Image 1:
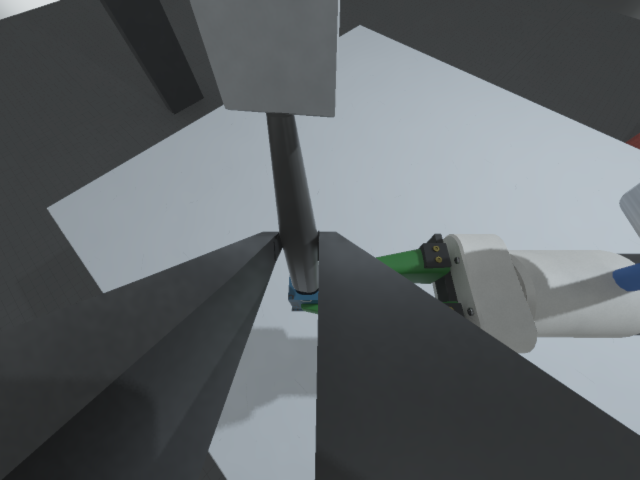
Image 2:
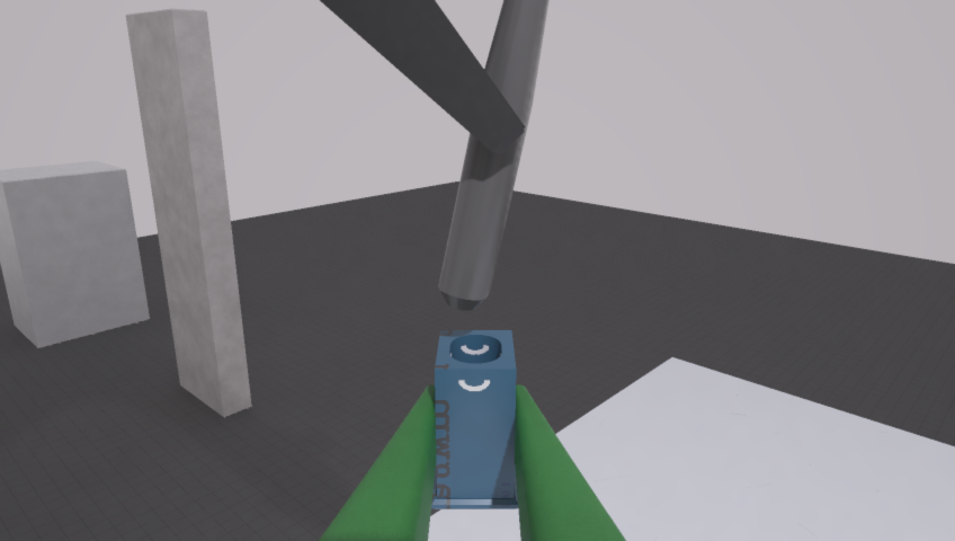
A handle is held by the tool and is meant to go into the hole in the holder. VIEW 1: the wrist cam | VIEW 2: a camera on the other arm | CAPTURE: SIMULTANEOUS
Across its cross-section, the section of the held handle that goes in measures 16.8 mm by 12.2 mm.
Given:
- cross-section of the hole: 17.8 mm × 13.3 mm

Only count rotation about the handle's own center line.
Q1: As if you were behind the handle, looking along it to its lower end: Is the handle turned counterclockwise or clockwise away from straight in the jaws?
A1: clockwise
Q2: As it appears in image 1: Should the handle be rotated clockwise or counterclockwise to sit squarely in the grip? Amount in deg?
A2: counterclockwise, 11.5 degrees
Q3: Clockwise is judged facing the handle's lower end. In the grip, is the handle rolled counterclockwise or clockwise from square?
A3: counterclockwise
